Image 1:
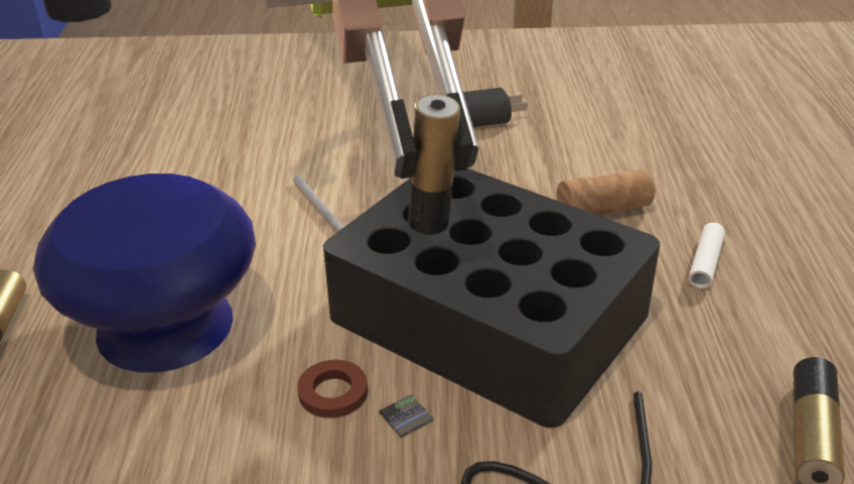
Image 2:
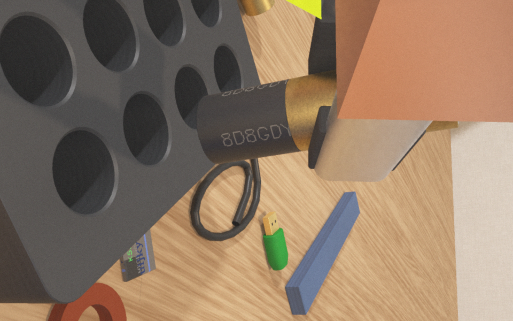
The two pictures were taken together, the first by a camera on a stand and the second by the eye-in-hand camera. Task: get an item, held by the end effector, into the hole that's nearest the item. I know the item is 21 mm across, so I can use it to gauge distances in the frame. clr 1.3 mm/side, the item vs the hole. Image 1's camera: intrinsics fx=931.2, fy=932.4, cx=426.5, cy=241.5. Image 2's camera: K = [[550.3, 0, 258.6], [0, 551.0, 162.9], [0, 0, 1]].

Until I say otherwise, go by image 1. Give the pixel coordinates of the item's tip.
(428, 222)
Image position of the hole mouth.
(436, 260)
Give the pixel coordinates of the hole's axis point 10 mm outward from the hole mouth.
(436, 245)
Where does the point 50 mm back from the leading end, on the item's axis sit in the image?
(434, 141)
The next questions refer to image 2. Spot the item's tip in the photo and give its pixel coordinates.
(211, 130)
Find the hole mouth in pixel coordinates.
(149, 129)
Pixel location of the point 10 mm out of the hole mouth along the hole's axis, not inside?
(174, 125)
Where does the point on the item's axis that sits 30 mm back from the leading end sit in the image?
(306, 113)
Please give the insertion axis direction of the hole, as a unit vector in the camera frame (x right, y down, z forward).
[-0.89, 0.11, 0.45]
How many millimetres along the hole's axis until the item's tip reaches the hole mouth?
25.0 mm
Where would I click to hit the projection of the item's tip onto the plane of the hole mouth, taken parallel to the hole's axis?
(146, 140)
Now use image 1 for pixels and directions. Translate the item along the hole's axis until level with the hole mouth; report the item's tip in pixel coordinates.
(428, 260)
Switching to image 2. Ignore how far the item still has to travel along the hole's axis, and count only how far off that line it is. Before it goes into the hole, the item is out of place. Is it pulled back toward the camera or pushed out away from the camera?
Pulled back
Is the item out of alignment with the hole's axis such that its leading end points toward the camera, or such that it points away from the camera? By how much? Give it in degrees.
Toward, 6 degrees
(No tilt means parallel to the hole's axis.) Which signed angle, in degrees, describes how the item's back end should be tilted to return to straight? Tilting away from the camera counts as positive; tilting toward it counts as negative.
-6°
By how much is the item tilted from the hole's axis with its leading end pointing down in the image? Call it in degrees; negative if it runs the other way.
1
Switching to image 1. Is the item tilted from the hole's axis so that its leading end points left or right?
Left
